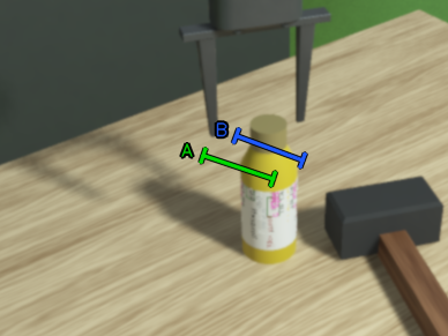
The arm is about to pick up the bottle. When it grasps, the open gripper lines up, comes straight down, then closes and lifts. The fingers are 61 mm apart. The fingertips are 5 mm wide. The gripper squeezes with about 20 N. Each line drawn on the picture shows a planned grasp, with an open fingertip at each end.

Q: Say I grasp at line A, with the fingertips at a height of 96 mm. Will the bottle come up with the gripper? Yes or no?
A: No
